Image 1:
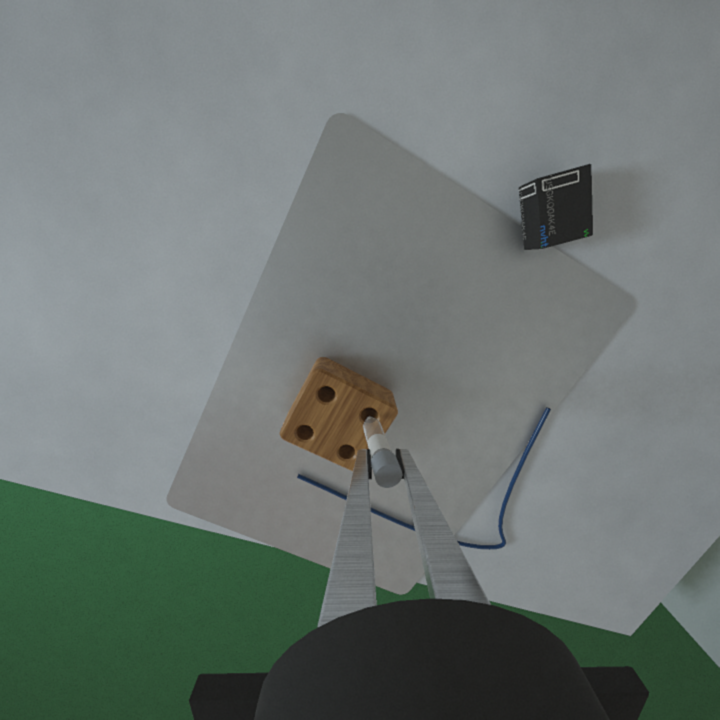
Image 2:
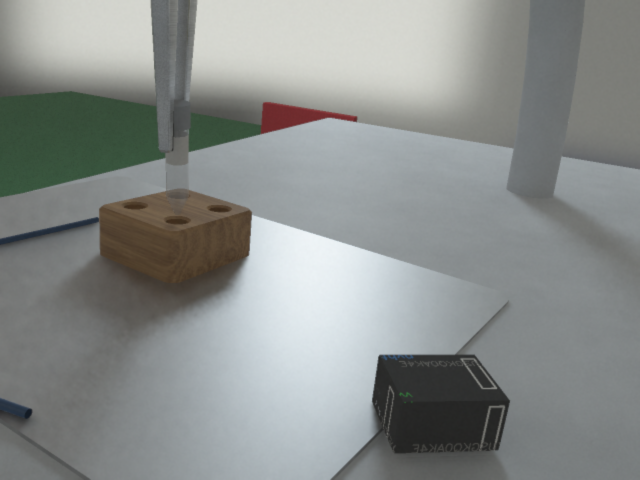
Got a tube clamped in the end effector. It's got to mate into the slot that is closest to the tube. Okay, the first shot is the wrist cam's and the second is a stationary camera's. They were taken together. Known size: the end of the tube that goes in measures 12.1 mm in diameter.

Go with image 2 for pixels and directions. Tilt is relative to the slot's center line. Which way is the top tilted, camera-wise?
Toward the camera.
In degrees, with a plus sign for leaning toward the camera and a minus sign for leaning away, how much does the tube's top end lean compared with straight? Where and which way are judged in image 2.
+6°
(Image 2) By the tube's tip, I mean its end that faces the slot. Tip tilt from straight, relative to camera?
6° away from the camera.
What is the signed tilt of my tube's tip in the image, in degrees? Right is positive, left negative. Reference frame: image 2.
2°
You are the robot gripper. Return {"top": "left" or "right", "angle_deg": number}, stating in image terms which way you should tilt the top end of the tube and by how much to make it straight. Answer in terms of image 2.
{"top": "right", "angle_deg": 2}
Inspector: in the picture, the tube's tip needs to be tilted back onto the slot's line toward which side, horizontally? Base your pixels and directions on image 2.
Left
